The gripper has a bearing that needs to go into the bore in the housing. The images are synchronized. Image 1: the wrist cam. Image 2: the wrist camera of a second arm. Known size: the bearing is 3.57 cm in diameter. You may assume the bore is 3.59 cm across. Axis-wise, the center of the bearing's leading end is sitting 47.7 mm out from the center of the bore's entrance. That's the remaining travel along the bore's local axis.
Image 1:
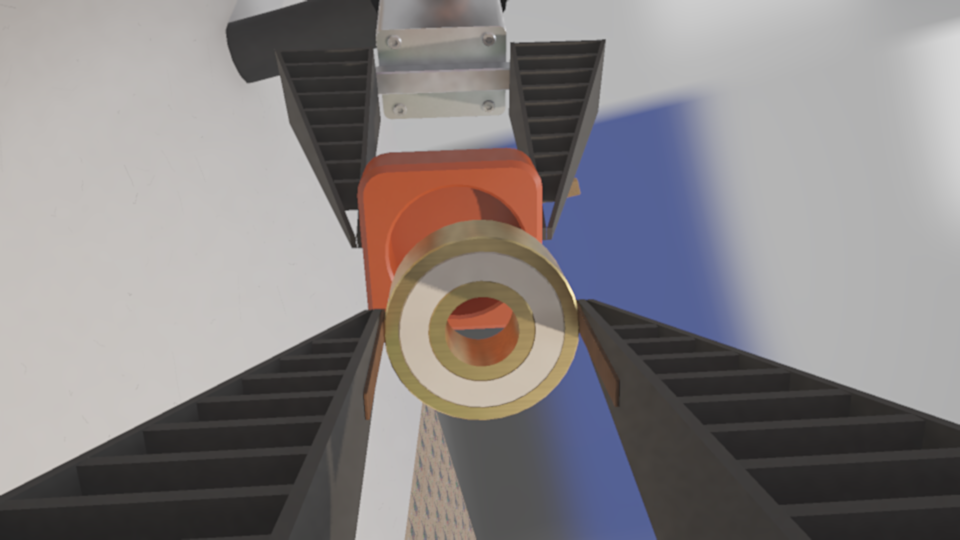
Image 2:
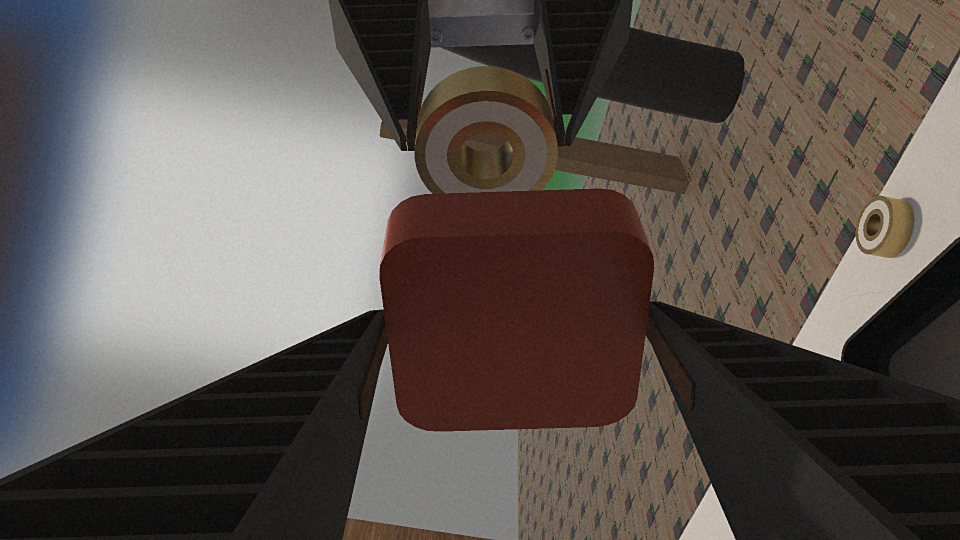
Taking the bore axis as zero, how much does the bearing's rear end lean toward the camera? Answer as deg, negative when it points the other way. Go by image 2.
5
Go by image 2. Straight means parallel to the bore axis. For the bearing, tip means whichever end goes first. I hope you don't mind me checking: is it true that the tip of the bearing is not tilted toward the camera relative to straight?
Yes
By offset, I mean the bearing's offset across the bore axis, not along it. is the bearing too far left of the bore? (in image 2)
yes
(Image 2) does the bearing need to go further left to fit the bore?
no
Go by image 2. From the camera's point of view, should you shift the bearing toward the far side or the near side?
The far side
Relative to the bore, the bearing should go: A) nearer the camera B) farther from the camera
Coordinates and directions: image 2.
B
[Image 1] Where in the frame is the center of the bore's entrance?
[457, 254]
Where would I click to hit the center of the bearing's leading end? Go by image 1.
[478, 307]
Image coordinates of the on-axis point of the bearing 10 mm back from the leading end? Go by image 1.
[481, 325]
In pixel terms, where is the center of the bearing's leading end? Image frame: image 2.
[486, 156]
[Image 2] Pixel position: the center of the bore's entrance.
[506, 292]
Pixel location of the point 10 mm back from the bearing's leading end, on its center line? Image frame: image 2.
[485, 135]
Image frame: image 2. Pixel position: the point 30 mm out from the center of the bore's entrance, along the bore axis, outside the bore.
[501, 214]
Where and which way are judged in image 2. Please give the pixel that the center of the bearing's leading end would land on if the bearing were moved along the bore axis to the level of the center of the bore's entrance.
[490, 267]
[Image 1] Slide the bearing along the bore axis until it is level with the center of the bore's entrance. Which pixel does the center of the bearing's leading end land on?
[468, 230]
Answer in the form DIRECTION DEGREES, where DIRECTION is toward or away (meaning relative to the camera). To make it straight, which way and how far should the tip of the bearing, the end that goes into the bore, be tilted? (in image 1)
toward 5
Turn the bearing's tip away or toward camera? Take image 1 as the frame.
toward
